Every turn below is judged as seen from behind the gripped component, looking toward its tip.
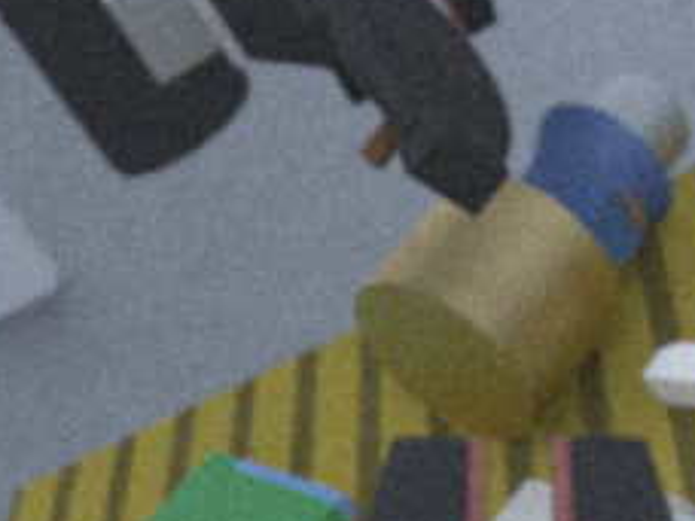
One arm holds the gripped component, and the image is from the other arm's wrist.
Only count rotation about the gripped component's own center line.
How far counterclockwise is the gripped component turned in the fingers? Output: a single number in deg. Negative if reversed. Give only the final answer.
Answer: -24
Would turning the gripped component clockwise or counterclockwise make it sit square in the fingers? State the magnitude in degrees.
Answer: Counterclockwise, 24°
